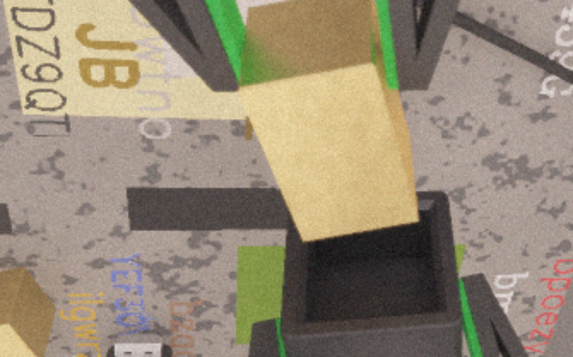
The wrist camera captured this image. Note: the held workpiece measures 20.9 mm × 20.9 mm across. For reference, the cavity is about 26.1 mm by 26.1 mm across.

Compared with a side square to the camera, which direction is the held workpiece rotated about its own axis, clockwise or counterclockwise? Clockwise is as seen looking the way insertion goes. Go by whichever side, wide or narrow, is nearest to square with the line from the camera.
clockwise
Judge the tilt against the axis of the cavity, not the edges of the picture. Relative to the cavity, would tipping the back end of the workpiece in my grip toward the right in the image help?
Yes
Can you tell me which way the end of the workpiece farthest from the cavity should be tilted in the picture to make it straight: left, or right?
Right
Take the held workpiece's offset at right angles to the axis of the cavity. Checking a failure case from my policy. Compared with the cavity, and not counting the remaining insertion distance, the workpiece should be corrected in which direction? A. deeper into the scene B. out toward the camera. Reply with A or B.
A
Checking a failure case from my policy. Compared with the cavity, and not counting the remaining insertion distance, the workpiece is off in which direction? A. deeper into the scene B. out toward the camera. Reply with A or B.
B
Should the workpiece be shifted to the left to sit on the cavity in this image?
No
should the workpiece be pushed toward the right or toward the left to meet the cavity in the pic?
toward the right
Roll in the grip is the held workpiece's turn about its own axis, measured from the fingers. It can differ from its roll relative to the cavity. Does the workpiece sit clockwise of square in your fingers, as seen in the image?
No
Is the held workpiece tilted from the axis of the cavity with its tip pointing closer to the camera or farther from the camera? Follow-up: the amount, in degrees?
farther, 1°
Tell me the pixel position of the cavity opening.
(370, 257)
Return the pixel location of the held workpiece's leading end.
(359, 188)
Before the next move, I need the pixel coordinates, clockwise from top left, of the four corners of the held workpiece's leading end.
(308, 159), (408, 141), (416, 221), (306, 240)
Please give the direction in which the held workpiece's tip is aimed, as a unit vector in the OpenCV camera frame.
[0.15, 0.72, 0.68]
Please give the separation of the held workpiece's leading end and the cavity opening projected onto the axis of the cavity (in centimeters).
2.18 cm
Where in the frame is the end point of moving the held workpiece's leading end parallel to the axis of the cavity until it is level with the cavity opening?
(367, 261)
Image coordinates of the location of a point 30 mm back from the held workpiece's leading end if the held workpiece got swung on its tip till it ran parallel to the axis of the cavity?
(347, 64)
